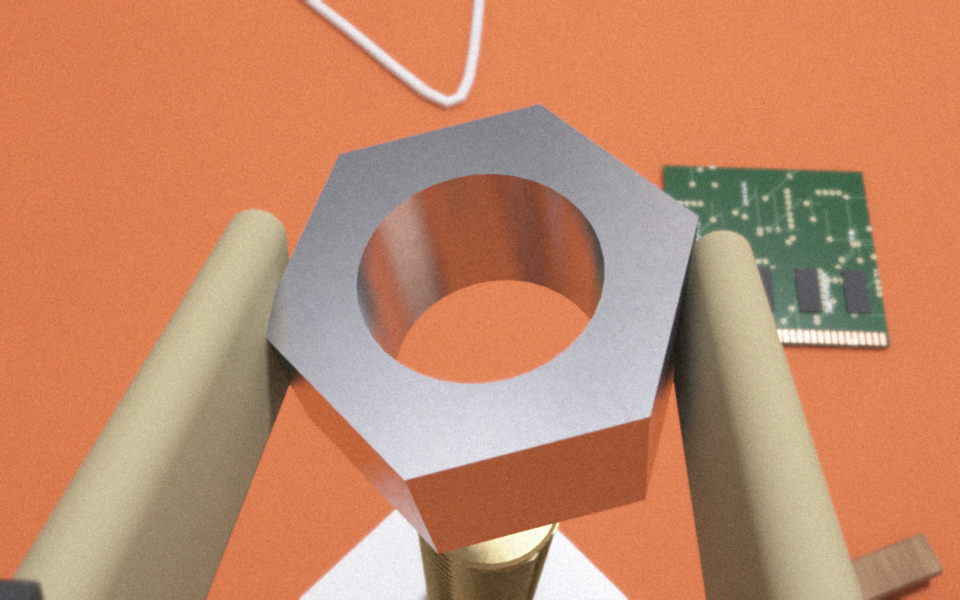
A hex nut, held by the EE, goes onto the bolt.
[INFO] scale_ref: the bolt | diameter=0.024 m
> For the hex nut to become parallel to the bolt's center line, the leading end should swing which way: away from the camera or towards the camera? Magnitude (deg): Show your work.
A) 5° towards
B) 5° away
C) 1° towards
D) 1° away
Leading end at (499, 370)
20 mm back along its center line: (479, 274)
If it were straight, that would be at (506, 290)
The difference has a component of 15.3 px away from the camera
At about 9.14 px/mm, that's 15.3 / 9.14 = 1.7 mm
Its rear end leans asin(1.7 / 20) = 5° that way, so its leading end points towards the camera
So: B

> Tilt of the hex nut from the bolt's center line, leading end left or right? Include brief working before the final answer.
Leading end at (499, 370)
20 mm back along its center line: (479, 274)
If it were straight, that would be at (506, 290)
The difference has a component of 28.1 px left
At about 10.28 px/mm, that's 28.1 / 10.28 = 2.7 mm
Its rear end leans asin(2.7 / 20) = 8° that way, so its leading end points right
So: Right

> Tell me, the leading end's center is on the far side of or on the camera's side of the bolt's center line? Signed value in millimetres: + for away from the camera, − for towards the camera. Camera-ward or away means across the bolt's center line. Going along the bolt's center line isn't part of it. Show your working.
Leading end at (499, 370), bolt at (489, 493)
Gap along the axis ≈ 49.8 mm
Pushed straight on, it lands at (489, 492)
Its miss has a component of 0.5 px away from the camera
Scale that way ≈ 6.27 px/mm
Offset = 0.5 / 6.27 = 0.1 mm
So: 0.1
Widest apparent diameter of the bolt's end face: 139 px
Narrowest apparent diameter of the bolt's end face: 135 px
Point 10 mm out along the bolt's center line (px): (490, 474)
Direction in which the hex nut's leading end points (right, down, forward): [0.12, 0.53, 0.84]
